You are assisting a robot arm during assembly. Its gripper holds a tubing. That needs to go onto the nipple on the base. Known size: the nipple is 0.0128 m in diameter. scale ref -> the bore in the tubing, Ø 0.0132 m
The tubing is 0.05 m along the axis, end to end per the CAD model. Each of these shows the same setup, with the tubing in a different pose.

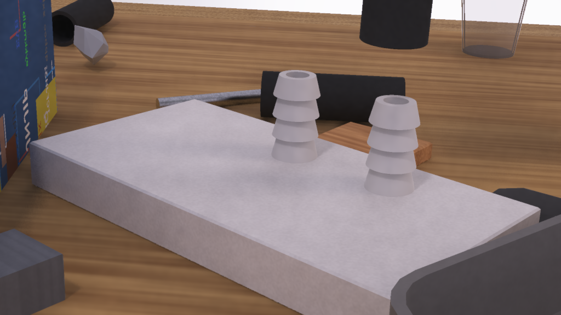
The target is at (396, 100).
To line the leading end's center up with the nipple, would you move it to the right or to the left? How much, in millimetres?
2 mm right
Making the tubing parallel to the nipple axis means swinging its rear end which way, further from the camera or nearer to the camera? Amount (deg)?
1° further
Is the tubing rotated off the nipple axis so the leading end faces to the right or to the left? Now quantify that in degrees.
1° left
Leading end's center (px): (393, 41)

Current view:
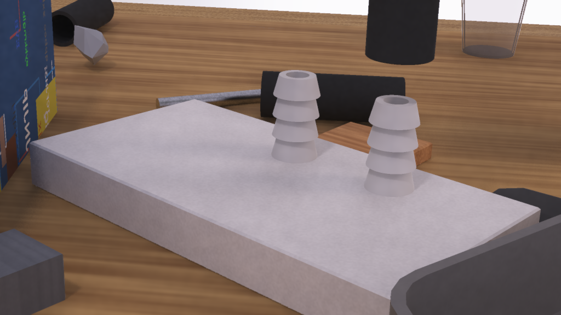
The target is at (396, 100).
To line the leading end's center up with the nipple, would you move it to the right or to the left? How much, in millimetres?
0 mm
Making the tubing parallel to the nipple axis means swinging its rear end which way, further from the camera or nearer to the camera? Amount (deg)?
0°
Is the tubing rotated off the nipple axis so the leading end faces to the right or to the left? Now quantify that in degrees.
0°
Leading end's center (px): (399, 56)

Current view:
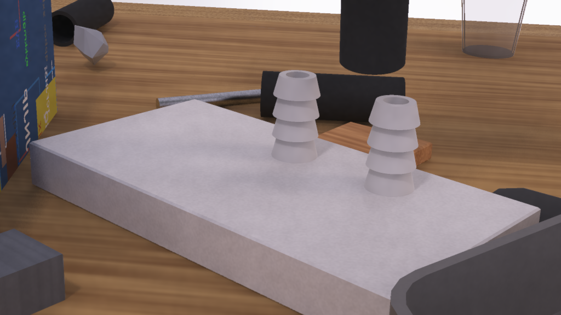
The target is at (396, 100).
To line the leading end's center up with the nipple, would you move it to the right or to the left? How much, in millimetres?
7 mm right
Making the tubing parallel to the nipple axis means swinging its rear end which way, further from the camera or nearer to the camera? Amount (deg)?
8° further
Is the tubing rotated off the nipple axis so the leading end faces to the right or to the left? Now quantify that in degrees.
1° right
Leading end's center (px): (372, 62)

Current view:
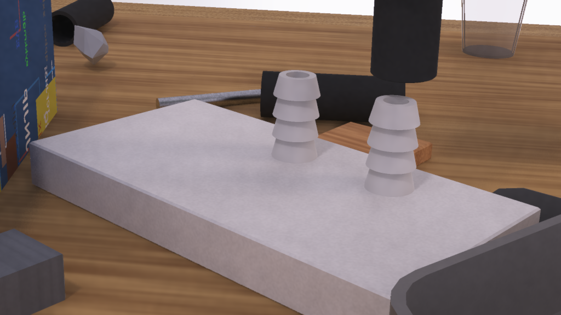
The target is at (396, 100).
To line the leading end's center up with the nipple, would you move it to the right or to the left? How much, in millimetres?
1 mm left
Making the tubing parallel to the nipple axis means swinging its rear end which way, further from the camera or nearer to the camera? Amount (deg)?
2° further
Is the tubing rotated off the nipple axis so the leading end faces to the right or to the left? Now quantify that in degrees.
1° right
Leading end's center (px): (403, 73)

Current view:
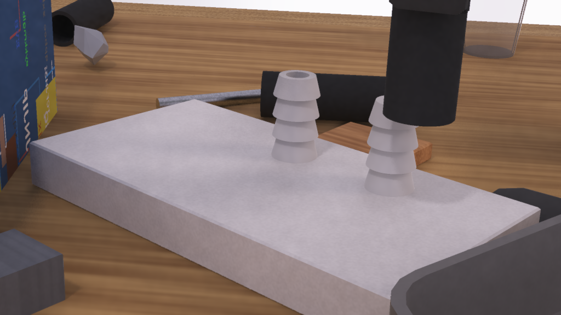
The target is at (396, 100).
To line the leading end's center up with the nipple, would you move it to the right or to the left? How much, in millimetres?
6 mm left
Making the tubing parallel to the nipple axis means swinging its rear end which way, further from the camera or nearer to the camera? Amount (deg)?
2° nearer
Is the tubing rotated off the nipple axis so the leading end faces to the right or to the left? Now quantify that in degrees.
1° left
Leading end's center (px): (418, 116)

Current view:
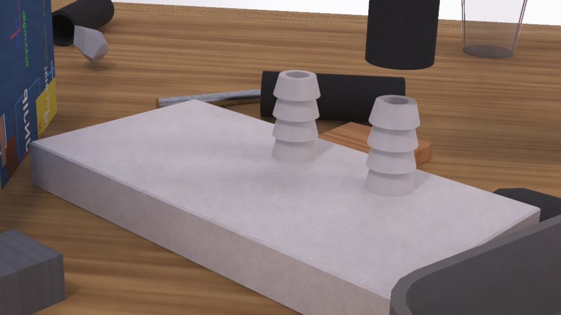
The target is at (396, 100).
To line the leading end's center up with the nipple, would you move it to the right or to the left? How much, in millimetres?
0 mm
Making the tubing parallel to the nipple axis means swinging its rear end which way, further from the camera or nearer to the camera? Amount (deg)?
0°
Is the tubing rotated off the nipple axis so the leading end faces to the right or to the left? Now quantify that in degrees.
0°
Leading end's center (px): (399, 61)
